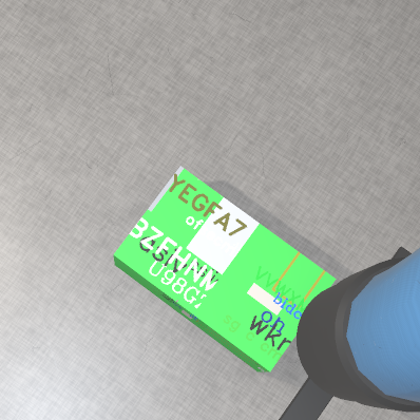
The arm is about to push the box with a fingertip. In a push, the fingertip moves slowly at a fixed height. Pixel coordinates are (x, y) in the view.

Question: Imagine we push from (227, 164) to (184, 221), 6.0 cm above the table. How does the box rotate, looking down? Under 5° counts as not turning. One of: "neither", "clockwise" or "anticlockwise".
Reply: anticlockwise
